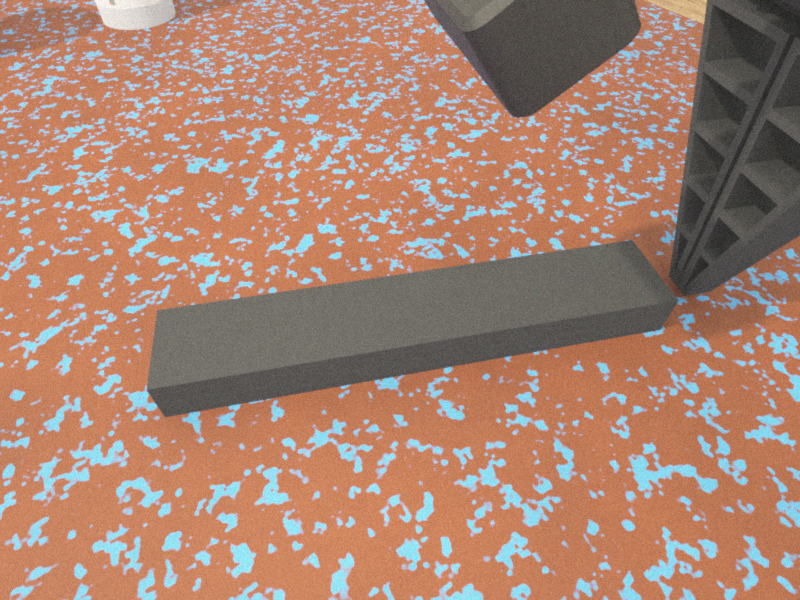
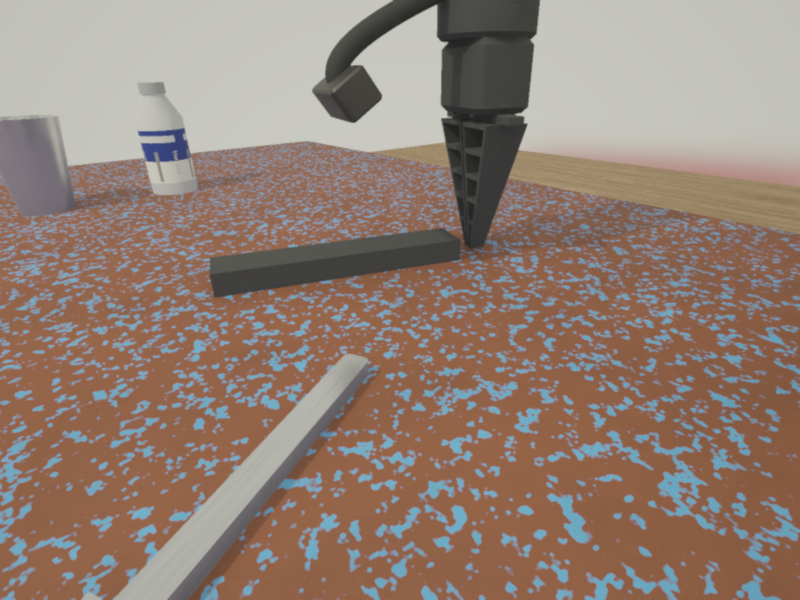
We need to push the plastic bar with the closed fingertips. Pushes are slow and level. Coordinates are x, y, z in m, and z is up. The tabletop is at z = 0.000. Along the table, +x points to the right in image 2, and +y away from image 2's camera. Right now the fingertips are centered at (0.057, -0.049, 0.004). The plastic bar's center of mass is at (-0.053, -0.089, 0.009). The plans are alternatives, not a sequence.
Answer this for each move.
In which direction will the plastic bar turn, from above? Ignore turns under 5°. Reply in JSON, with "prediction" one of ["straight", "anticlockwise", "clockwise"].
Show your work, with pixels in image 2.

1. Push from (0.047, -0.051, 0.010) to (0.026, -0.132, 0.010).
Center of mass: (341, 259)
Path: (463, 240) to (447, 278)
Looking along the push, its line passes 0.087 m left of the center of mass.
Pushing on the left turns it clockwise.
Answer: {"prediction": "clockwise"}

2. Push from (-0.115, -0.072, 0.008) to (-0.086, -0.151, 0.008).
Center of mass: (341, 259)
Path: (267, 254) to (278, 296)
Looking along the push, its line passes 0.053 m right of the center of mass.
Pushing on the right turns it counterclockwise.
Answer: {"prediction": "anticlockwise"}

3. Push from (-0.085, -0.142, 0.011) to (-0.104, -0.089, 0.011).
Center of mass: (341, 259)
Path: (283, 285) to (274, 257)
Looking along the push, its line passes 0.048 m left of the center of mass.
Pushing on the left turns it clockwise.
Answer: {"prediction": "clockwise"}

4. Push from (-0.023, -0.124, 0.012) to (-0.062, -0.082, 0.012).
Center of mass: (341, 259)
Path: (376, 272) to (330, 252)
Looking along the push, its line passes 0.002 m left of the center of mass.
That leaves almost no lever to turn it.
Answer: {"prediction": "straight"}
